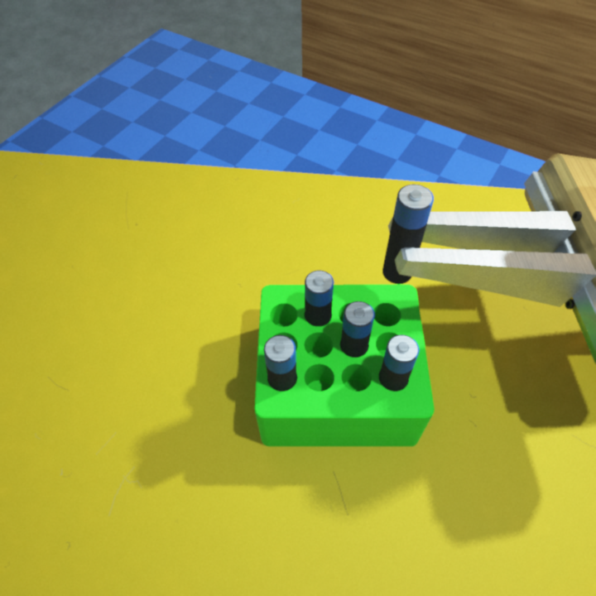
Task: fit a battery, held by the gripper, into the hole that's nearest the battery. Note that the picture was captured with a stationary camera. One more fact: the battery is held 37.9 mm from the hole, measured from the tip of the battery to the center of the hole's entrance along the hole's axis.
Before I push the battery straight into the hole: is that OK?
Yes. It's lined up and straight, so slide it straight in.
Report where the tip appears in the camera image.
[397, 272]
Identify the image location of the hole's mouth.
[387, 314]
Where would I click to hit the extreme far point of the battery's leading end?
[400, 260]
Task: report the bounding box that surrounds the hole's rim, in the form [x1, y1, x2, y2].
[372, 302, 401, 326]
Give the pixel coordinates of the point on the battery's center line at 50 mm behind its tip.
[415, 196]
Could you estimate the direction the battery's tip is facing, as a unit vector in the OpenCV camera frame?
[0.02, 0.56, 0.83]
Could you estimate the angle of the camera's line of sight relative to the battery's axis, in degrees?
38°
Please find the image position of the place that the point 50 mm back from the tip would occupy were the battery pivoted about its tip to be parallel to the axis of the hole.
[415, 196]
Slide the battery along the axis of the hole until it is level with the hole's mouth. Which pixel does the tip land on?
[387, 314]
